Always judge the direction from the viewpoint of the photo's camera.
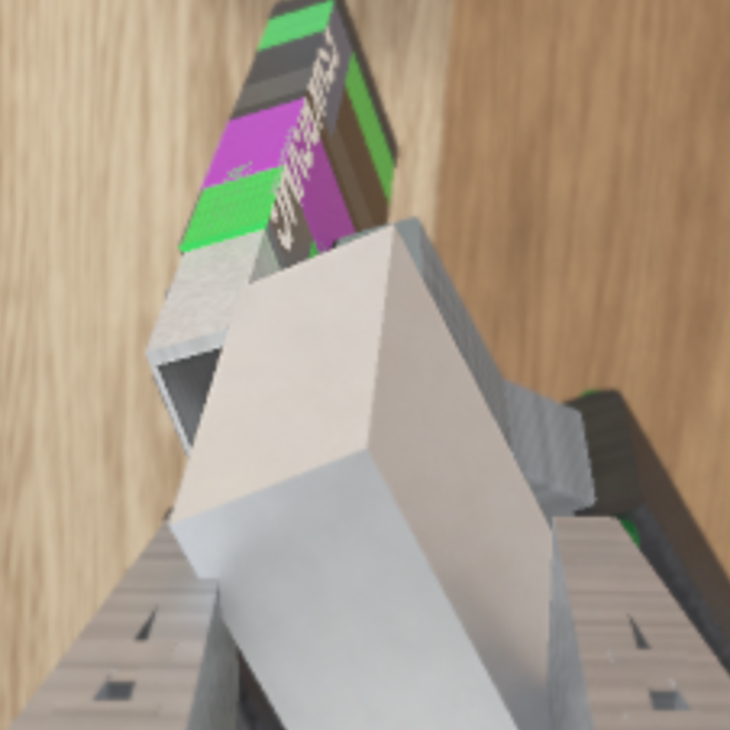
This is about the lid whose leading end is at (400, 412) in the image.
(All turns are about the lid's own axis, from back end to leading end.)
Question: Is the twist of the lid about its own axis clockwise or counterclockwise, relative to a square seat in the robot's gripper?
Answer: counterclockwise
